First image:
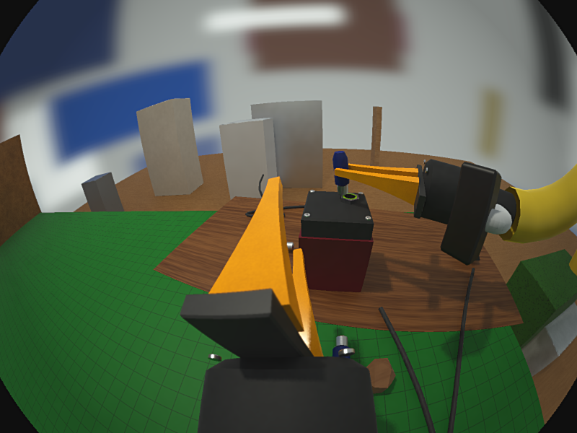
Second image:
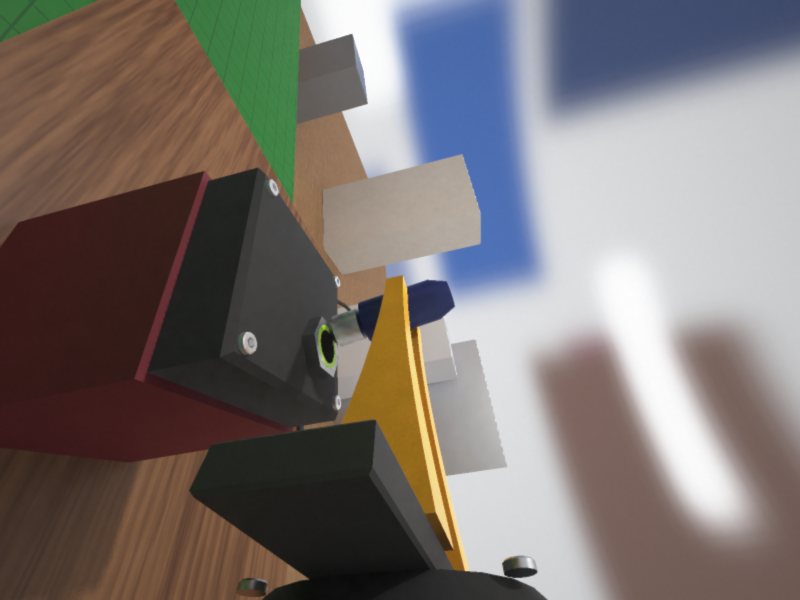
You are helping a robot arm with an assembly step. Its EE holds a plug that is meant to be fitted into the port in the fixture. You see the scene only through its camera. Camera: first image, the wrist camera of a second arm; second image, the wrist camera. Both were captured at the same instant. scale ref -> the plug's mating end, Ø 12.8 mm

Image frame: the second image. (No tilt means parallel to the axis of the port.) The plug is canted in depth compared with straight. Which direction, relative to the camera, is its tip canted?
Toward the camera
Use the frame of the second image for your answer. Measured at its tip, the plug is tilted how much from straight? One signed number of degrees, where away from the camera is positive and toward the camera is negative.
-3°
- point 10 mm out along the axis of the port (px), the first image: (350, 188)
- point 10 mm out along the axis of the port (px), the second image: (352, 341)
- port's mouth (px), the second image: (327, 346)
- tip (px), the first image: (343, 194)
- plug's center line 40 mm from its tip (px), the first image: (340, 160)
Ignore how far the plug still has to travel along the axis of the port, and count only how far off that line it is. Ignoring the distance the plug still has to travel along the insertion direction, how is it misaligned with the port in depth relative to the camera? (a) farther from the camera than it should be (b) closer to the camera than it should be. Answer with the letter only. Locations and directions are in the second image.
a
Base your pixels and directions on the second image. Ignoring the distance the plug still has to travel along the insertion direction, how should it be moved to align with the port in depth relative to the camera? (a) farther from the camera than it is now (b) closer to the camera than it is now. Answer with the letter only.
b
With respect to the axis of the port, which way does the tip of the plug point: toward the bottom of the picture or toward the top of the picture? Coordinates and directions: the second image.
down
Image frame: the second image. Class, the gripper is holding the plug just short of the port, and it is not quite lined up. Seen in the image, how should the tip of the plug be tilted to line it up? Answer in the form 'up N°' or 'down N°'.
up 7°
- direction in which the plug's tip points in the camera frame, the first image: [0.18, 0.86, 0.48]
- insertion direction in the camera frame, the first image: [0.05, 0.87, 0.49]
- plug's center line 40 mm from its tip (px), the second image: (426, 301)
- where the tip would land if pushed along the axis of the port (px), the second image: (331, 333)
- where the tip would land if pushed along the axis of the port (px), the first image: (343, 194)
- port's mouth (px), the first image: (349, 196)
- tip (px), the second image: (333, 332)
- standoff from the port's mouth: 0.7 mm
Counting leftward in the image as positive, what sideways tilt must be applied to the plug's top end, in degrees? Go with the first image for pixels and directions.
-7°
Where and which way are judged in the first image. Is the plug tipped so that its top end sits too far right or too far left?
left
